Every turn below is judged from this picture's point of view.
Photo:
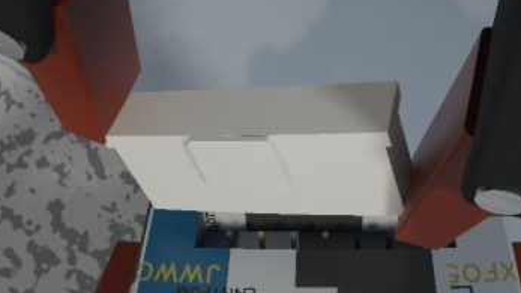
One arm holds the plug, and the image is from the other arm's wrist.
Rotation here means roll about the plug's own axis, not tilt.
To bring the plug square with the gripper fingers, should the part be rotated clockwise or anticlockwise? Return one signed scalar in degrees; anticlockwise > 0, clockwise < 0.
-2
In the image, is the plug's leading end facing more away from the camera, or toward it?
Away
